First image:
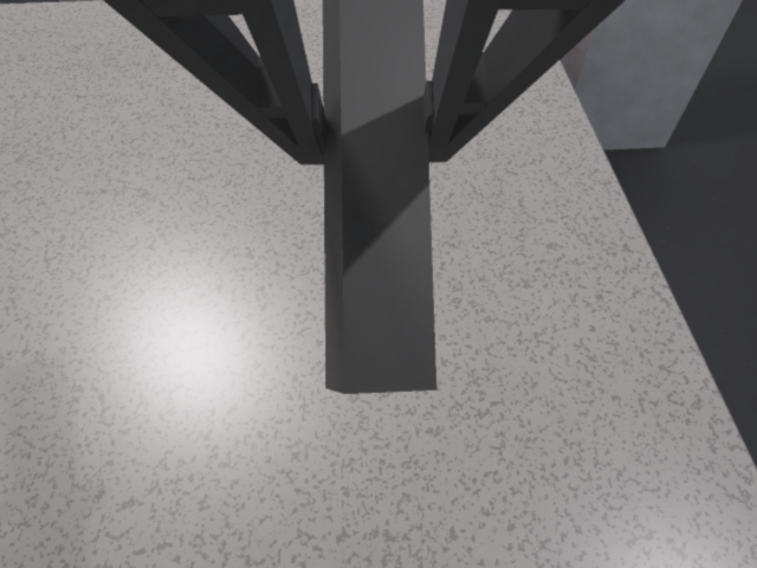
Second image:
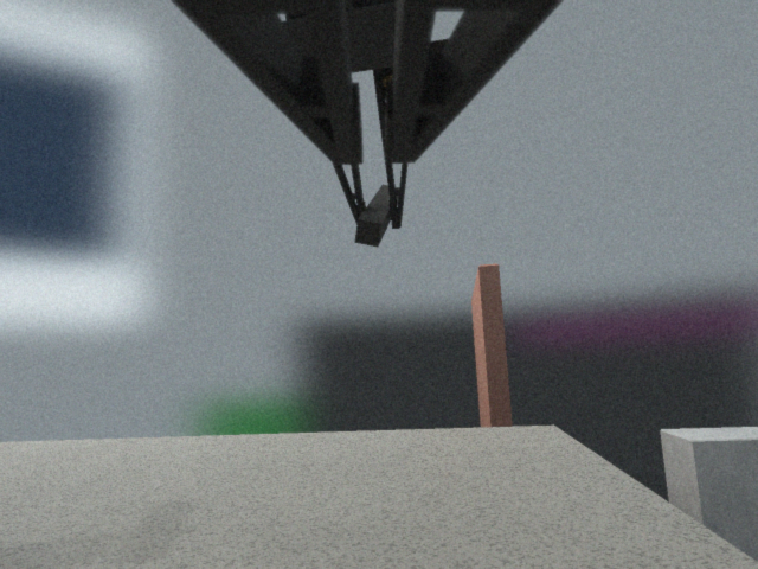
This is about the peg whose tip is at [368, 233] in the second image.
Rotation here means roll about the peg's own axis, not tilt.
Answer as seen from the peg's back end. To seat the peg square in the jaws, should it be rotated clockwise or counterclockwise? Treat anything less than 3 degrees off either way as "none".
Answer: Clockwise

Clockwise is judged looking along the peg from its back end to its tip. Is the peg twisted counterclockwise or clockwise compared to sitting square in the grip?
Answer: Counterclockwise

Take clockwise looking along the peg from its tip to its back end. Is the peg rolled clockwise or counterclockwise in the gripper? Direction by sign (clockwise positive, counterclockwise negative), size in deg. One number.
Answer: 17
